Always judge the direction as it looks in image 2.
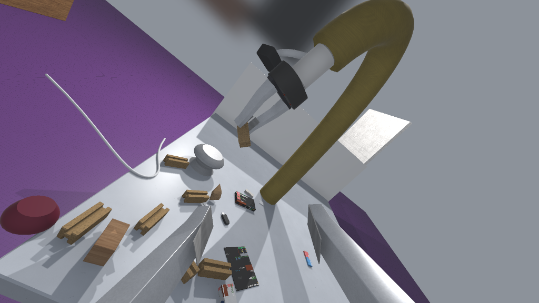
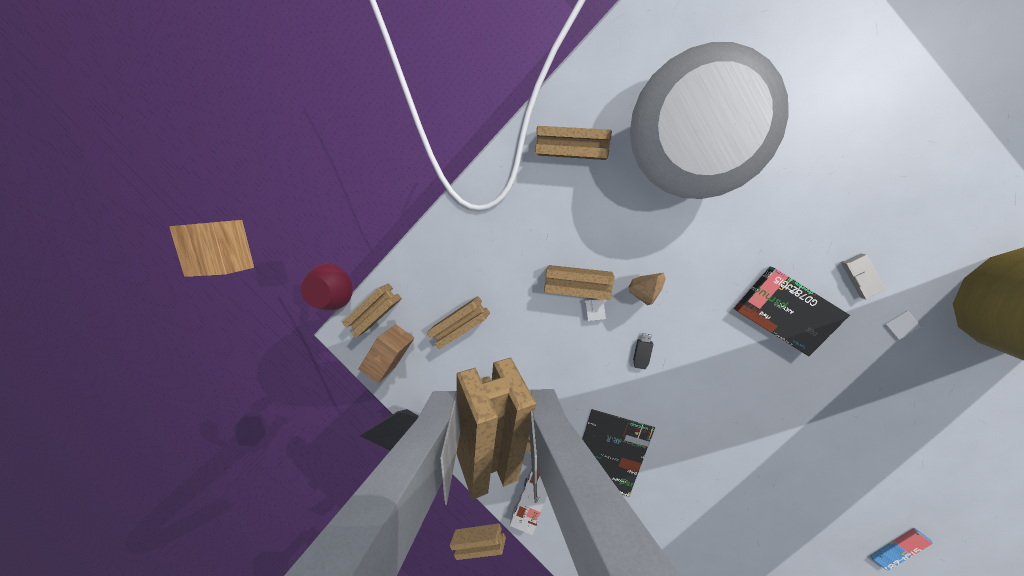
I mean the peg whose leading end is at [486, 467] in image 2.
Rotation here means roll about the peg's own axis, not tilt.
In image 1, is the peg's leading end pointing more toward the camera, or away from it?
Toward
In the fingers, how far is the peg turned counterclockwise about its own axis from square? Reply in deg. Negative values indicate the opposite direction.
+23
